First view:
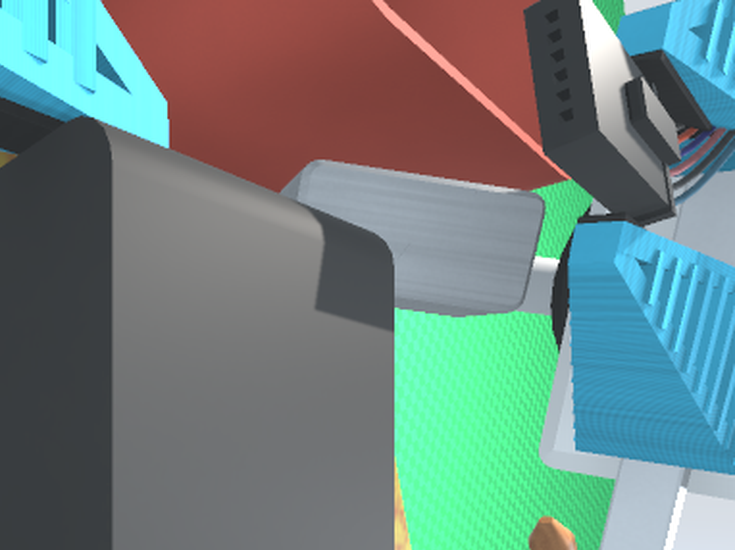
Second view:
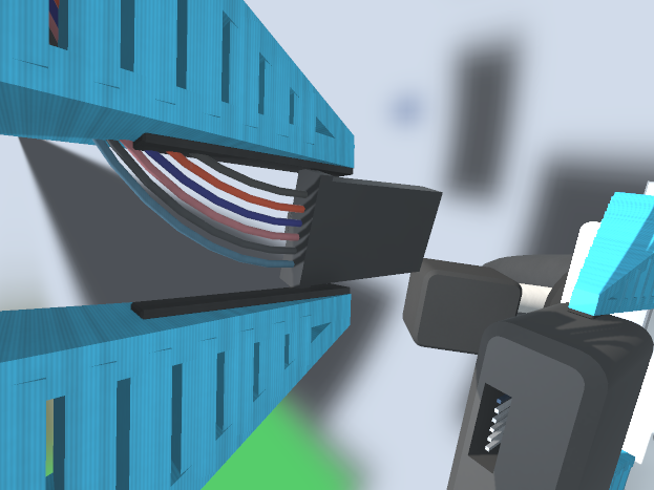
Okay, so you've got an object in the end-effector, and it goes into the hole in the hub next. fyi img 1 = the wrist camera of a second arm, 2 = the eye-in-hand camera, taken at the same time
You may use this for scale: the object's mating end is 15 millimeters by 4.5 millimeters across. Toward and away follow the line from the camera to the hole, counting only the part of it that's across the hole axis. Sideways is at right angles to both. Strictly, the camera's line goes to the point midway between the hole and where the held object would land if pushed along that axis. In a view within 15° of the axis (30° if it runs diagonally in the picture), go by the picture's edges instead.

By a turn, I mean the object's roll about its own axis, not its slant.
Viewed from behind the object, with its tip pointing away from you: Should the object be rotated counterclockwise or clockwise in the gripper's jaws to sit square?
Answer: Counterclockwise
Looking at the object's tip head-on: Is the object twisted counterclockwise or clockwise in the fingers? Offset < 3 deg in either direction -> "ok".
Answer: Counterclockwise
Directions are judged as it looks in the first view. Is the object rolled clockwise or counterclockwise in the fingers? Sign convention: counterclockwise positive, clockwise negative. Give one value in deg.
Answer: 18
